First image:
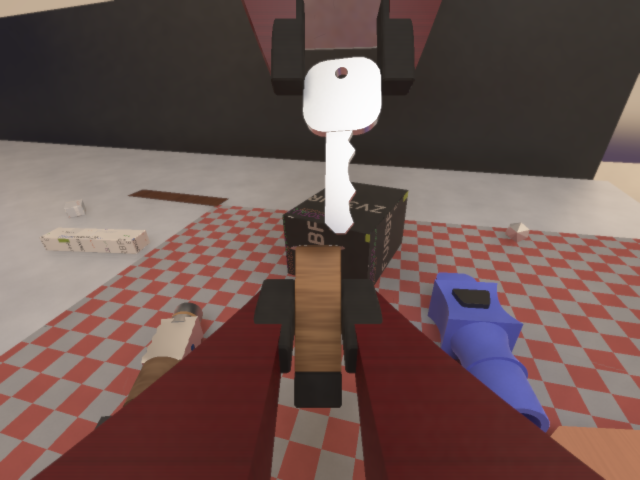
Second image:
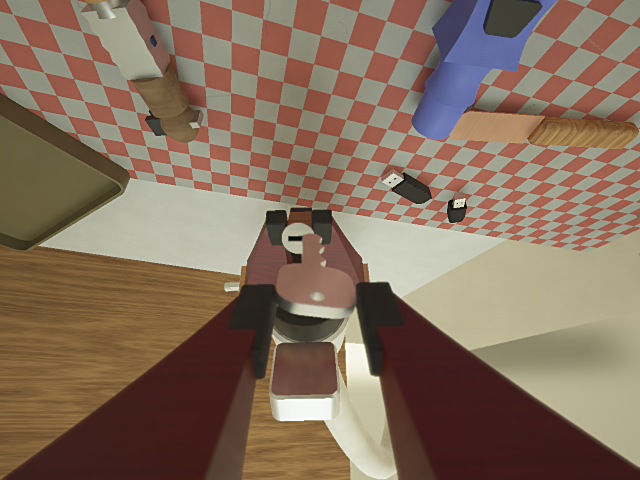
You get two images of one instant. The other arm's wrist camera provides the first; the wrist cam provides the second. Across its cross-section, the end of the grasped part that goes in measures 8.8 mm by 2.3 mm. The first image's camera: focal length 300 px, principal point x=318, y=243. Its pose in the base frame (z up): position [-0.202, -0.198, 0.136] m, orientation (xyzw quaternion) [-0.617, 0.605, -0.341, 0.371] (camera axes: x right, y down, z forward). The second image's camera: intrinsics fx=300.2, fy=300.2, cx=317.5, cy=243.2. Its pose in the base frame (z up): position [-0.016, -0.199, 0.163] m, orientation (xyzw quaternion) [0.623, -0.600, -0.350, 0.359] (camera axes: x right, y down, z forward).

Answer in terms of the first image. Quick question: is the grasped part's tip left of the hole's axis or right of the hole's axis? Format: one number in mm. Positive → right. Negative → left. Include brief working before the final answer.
Tip at x=340, y=233, hole at x=318, y=248
Gap along the axis ≈ 4.6 mm
Pushed straight in, it lands at x=340, y=249
Its miss has a component of 22.7 px right
Scale that way ≈ 3.58 px/mm
Offset = 22.7 / 3.58 = 6.3 mm
Final answer: +6.3
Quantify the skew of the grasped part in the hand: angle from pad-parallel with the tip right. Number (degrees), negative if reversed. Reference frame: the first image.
-1
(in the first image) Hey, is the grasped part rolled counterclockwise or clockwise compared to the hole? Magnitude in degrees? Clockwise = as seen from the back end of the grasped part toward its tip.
clockwise, 10°
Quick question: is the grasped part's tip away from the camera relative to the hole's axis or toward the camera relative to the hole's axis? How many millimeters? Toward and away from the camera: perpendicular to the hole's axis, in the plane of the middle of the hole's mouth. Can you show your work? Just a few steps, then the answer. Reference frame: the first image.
The first image: tip at x=340, y=233, hole at x=318, y=248
The second image: tip at x=312, y=236, hole at x=298, y=238
Let g be the gap along the axis, d the offset away from the first image's camera, and s the offset to the right in the first image
s ≈ 6.3 mm
In the first image it looks 4.2 mm out along the axis: 0.99 g - 0.12 d = 4.2
In the second image it looks -1.7 mm out along the axis: 0.38 g - 0.92 d - 0.1 s = -1.7
Solving: g = 4.6 mm, d = 3.1 mm
Final answer: away, 3.1 mm
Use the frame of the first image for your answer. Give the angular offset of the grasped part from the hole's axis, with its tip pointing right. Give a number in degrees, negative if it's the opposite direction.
-1
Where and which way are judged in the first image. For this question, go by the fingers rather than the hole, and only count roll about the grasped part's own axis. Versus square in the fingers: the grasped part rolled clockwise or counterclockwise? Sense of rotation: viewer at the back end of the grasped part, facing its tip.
clockwise
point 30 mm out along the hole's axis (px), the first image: x=318, y=145
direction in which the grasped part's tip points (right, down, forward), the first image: [-0.02, 0.99, -0.13]
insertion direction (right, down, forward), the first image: [0.00, 0.99, -0.13]
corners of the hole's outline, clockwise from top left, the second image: x=287, y=235, x=308, y=235, x=308, y=241, x=288, y=241
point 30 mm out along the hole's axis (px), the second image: x=294, y=270
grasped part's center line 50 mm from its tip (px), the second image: x=316, y=303
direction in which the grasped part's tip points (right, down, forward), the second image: [-0.04, -0.39, 0.92]
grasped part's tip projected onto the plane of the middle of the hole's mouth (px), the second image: x=312, y=232
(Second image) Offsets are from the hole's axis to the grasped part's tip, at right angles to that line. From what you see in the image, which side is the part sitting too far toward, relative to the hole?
The right
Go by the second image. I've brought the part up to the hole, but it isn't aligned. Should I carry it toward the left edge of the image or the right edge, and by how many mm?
The left edge, 6.2 mm
